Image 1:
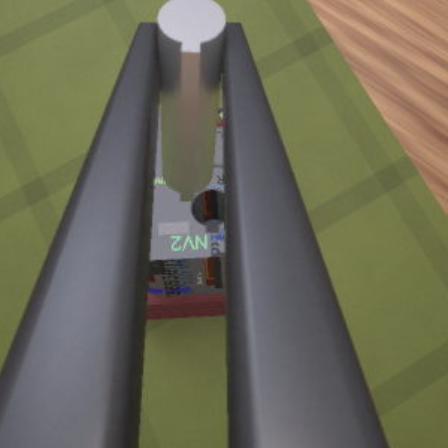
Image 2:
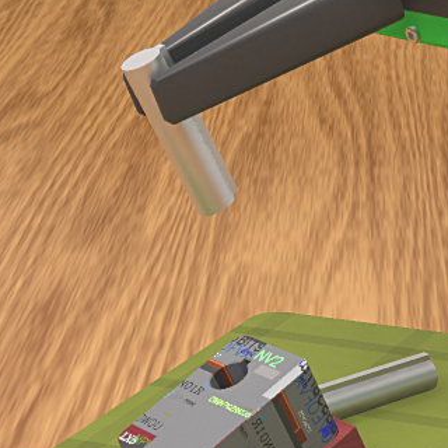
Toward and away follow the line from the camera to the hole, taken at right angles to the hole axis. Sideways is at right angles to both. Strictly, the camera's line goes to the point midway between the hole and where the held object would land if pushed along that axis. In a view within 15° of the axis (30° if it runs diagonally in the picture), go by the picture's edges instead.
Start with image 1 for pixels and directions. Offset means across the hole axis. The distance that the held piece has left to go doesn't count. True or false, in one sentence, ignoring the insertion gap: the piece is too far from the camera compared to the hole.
False, it is not too far from the camera.
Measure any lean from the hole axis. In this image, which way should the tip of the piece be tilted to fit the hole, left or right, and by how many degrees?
Right, 4.6 degrees
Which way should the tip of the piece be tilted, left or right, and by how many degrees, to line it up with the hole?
Right, 4.6 degrees
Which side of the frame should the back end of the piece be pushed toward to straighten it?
Left
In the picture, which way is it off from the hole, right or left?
left
